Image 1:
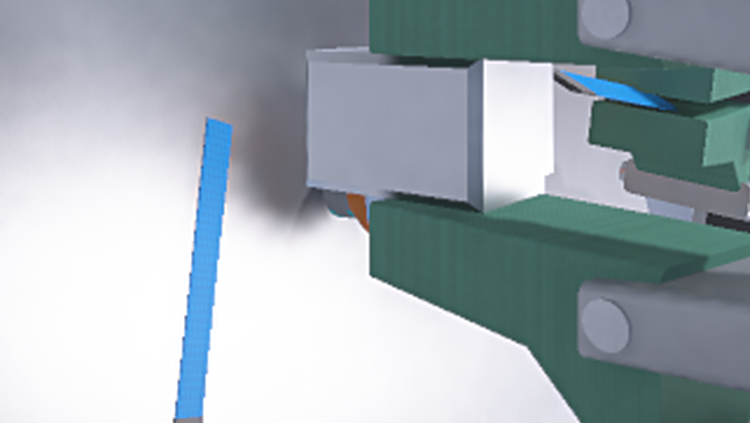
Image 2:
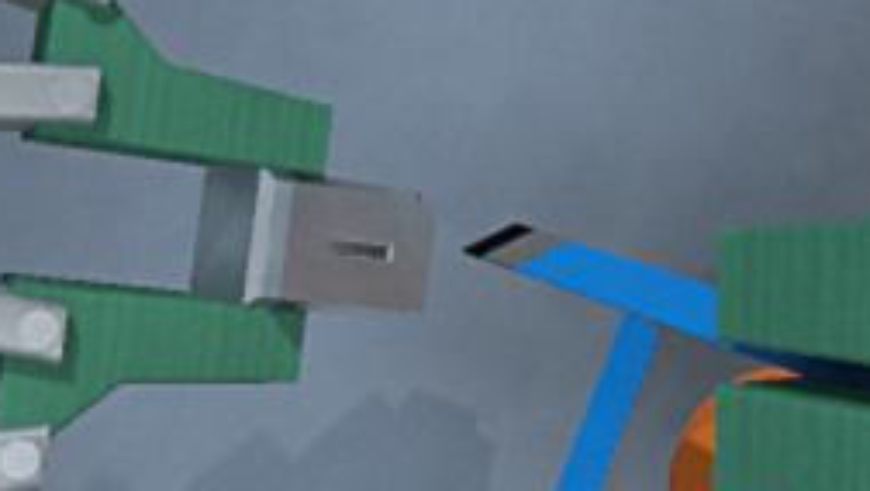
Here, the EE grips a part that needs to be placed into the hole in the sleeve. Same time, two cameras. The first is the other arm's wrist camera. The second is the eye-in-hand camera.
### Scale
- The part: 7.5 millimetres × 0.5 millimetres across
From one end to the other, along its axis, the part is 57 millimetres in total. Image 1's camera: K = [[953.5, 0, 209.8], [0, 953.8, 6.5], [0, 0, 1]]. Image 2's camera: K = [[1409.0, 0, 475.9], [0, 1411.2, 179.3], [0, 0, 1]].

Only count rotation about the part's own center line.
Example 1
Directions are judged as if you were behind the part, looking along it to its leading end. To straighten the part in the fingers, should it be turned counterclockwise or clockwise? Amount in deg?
23° clockwise
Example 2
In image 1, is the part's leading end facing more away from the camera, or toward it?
toward
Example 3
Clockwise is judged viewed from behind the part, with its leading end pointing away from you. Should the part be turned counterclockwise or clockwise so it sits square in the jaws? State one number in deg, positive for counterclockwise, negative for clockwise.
-23
